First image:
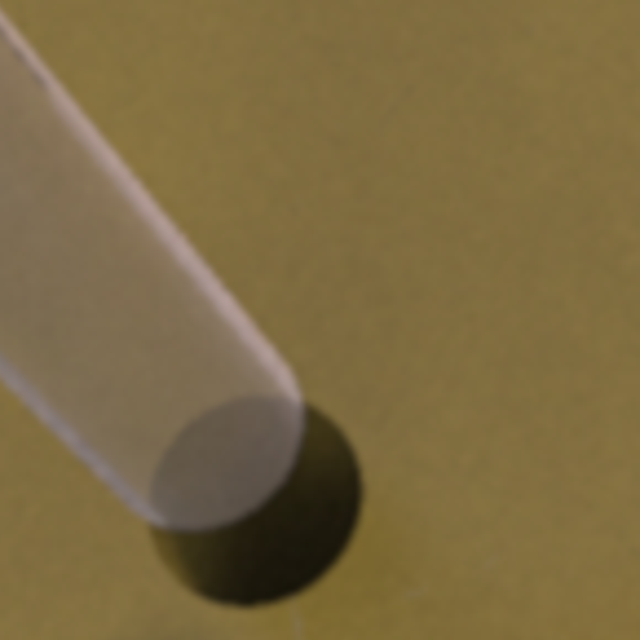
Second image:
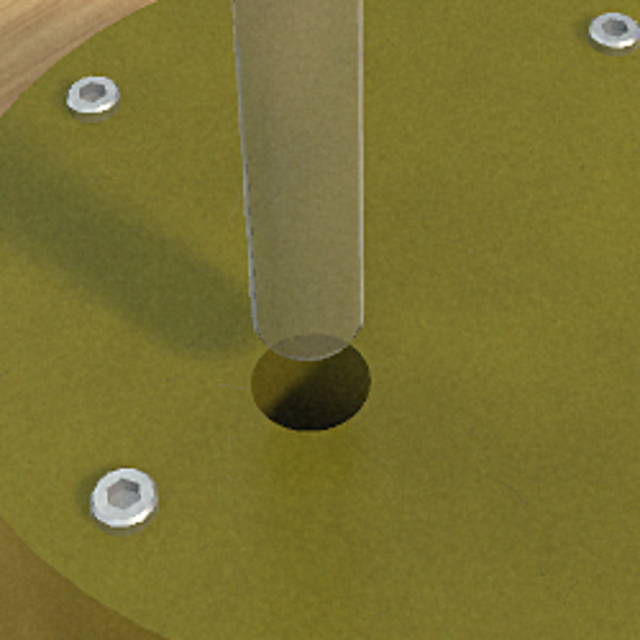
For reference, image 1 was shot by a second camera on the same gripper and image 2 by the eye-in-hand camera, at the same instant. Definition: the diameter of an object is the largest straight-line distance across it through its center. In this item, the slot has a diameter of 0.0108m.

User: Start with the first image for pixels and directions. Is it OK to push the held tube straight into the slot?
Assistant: Yes. It's lined up and straight, so guide it straight in.
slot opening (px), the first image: (254, 500)
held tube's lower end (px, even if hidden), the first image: (206, 435)
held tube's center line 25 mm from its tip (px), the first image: (15, 222)
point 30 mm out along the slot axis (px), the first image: (38, 260)
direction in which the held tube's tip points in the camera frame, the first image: [0.39, 0.43, 0.82]
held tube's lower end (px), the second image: (308, 320)
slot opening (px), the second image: (310, 381)
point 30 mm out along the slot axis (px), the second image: (302, 138)
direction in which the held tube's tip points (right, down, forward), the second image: [0.00, 0.82, 0.58]
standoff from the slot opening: 8.7 mm
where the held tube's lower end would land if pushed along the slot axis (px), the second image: (310, 385)
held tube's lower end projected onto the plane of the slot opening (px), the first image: (262, 497)
